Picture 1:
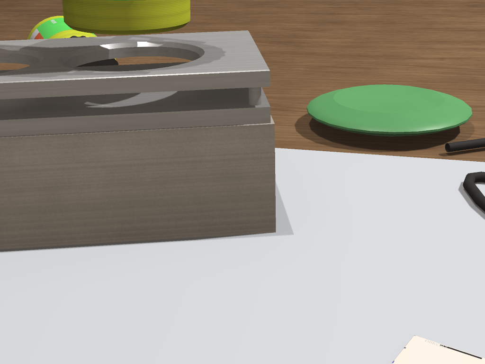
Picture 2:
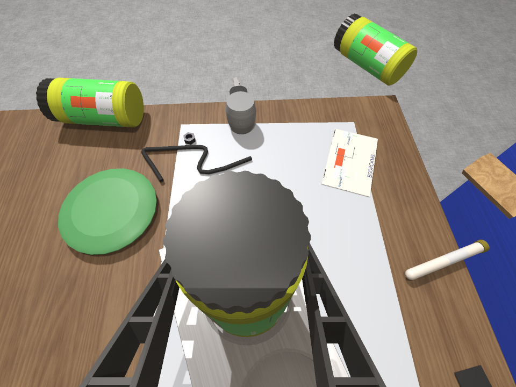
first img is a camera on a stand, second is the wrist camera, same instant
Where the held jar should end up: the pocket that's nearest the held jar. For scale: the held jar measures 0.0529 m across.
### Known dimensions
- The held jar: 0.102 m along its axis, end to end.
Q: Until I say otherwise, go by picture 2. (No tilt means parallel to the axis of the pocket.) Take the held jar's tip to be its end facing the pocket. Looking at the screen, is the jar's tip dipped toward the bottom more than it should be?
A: Yes
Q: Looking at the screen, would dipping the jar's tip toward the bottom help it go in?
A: No
